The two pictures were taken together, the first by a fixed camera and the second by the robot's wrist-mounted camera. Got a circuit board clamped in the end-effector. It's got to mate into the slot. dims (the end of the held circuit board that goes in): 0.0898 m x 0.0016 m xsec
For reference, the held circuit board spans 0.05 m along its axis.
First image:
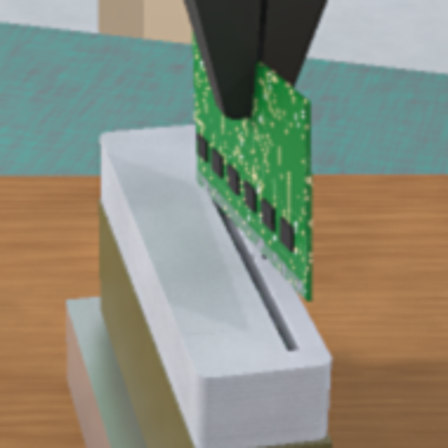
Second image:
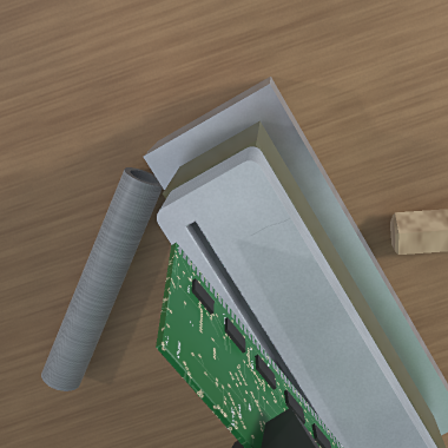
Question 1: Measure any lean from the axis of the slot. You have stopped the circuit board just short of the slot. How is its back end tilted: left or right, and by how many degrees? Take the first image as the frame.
Left, 3°

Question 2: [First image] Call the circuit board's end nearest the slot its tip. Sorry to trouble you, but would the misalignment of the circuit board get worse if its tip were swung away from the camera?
No

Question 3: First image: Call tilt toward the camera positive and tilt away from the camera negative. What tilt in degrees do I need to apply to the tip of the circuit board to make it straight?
-7°

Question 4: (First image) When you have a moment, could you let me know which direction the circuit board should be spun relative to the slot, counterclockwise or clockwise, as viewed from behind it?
Clockwise

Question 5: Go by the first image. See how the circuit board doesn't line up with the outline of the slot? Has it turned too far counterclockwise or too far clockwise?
counterclockwise

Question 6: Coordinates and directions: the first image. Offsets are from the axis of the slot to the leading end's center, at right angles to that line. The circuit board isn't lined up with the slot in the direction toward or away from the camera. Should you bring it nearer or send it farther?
Farther

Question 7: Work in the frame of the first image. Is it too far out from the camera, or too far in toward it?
Too far in toward the camera, 1.6 mm.
